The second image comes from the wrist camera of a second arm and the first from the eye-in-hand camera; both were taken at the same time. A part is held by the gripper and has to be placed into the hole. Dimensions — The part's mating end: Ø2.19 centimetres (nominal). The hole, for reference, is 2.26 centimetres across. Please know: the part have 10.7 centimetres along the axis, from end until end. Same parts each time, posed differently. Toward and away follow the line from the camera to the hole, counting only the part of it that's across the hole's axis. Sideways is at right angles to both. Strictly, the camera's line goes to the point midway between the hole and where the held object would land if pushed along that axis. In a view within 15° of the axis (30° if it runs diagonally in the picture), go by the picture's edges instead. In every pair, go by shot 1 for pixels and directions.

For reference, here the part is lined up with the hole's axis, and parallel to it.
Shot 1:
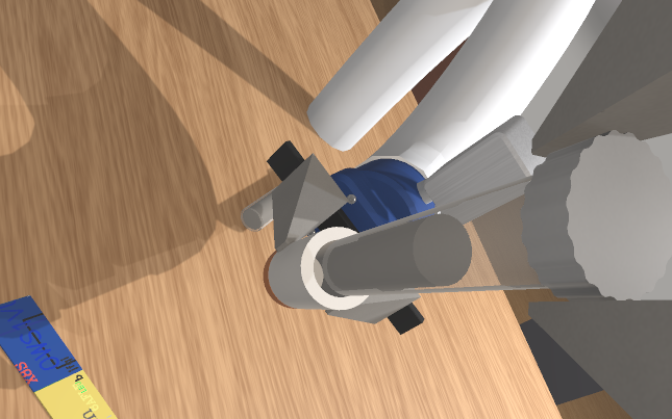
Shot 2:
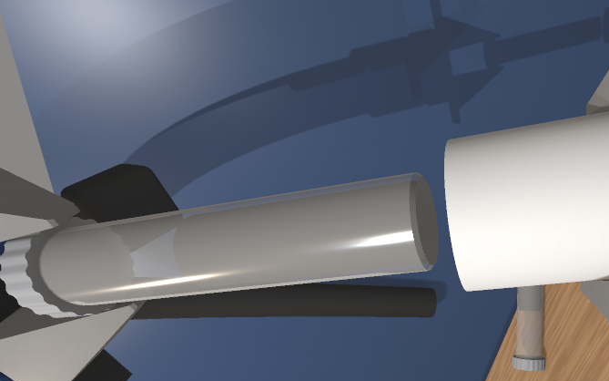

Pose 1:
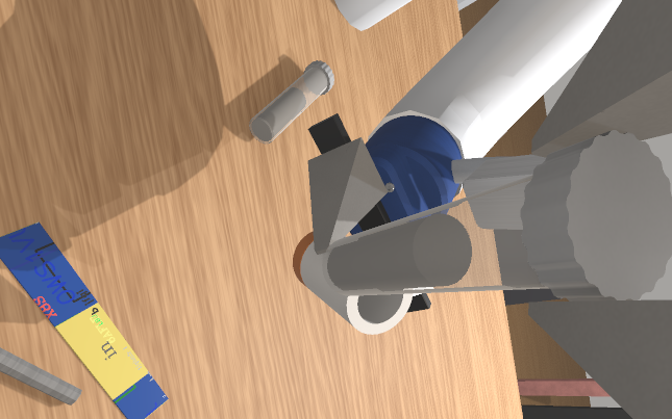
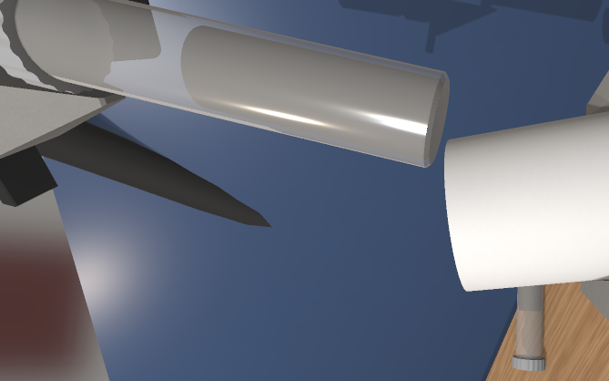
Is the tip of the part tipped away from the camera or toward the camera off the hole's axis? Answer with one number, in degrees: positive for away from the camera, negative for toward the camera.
15

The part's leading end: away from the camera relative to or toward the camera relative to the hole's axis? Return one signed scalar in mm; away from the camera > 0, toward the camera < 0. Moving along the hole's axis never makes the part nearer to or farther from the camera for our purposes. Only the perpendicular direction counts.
-25.0

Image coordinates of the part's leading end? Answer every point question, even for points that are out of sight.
(348, 267)

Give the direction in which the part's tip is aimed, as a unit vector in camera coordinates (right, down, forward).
[-0.44, -0.02, 0.90]

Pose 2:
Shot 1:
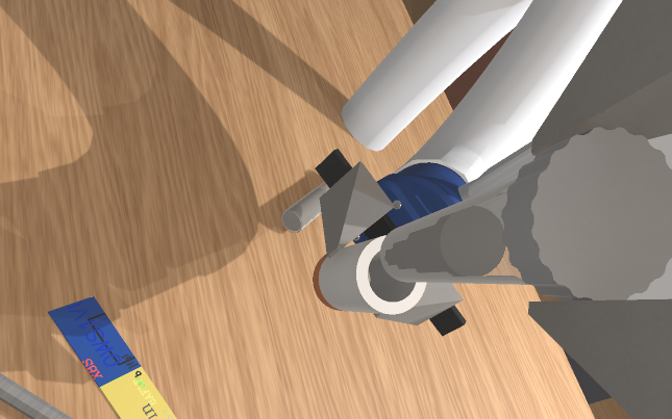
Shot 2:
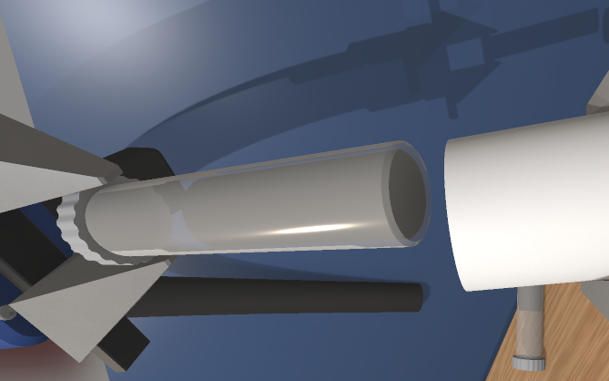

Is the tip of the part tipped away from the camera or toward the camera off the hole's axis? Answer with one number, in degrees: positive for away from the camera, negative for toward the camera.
12

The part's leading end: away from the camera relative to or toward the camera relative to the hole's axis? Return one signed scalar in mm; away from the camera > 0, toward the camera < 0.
2.7

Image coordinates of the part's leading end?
(406, 254)

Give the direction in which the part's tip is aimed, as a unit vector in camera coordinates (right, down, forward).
[-0.19, -0.07, 0.98]

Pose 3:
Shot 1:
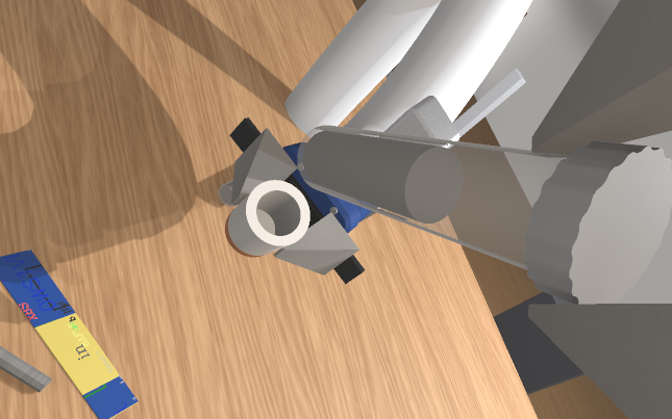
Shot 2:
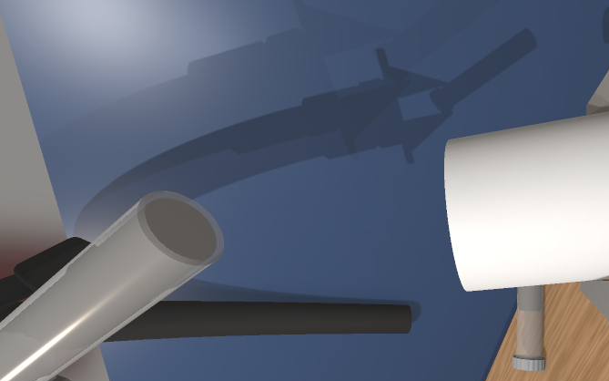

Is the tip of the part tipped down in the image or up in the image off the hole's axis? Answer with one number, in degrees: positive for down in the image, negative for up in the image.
-22

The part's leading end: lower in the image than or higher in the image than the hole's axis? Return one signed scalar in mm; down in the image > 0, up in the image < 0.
-5.7

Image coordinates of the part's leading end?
(325, 158)

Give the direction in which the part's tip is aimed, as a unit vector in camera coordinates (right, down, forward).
[-0.52, -0.38, 0.76]

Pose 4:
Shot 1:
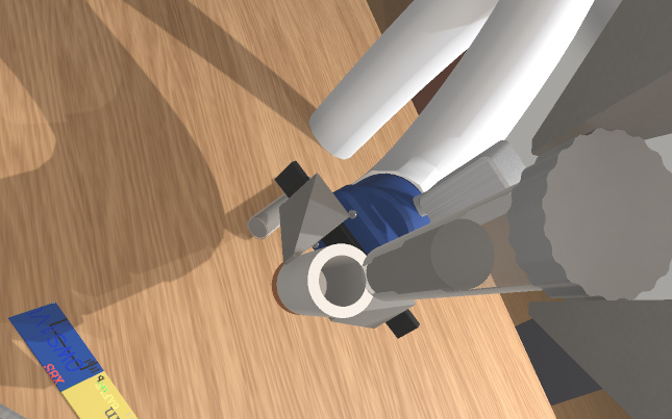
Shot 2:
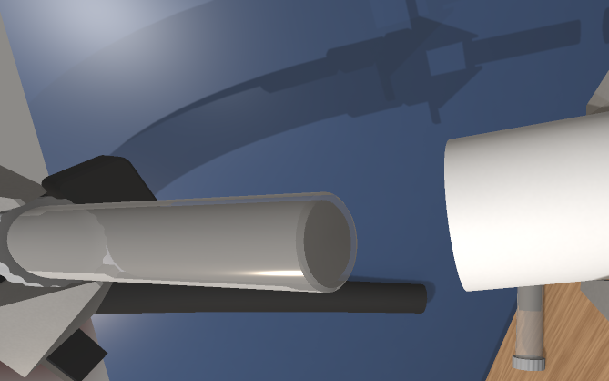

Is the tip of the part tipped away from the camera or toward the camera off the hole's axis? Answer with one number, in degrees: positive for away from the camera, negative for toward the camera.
10

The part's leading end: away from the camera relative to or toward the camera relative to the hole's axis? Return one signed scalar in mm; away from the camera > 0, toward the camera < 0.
7.1

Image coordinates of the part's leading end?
(387, 273)

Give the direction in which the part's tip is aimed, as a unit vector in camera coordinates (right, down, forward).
[-0.28, 0.00, 0.96]

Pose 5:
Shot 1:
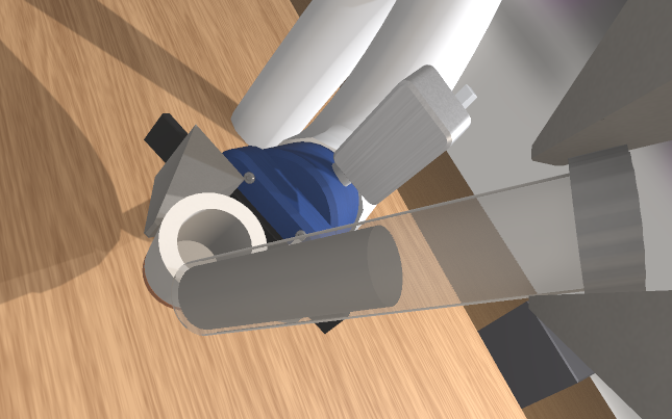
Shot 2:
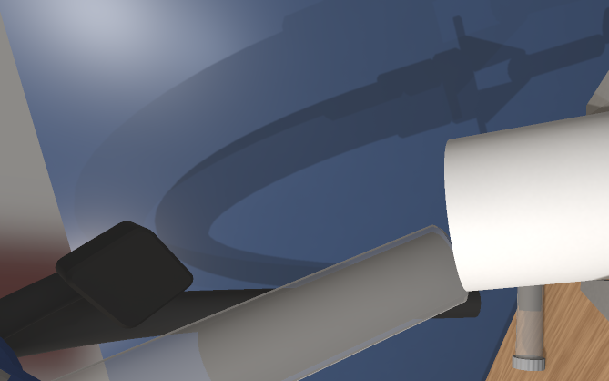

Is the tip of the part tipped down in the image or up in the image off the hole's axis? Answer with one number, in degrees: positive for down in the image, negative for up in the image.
4

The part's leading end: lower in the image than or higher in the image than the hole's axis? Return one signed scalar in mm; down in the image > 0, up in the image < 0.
17.6

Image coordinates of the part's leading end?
(200, 298)

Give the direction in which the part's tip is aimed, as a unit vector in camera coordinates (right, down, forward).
[-0.88, 0.11, 0.47]
